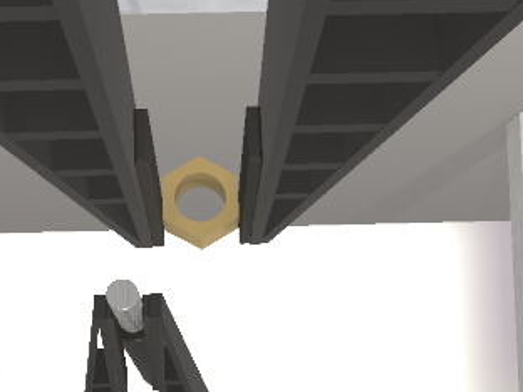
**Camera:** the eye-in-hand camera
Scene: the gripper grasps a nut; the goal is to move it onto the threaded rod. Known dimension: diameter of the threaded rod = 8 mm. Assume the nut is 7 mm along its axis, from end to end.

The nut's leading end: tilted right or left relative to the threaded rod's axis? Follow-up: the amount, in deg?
0°
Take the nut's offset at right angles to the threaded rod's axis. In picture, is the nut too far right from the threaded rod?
Yes
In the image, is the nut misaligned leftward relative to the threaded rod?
No
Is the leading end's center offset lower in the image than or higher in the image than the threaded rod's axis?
Higher
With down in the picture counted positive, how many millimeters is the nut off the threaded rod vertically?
-3 mm
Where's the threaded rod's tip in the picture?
(122,294)
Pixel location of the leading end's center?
(200,210)
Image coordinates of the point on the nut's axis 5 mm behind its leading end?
(200,200)
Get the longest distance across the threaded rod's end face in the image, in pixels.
32 px
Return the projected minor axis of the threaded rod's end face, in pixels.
31 px
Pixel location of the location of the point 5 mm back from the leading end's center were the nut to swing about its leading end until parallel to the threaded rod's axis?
(200,200)
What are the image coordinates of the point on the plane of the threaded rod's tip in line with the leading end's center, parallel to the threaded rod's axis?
(203,281)
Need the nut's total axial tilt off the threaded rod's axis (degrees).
0°
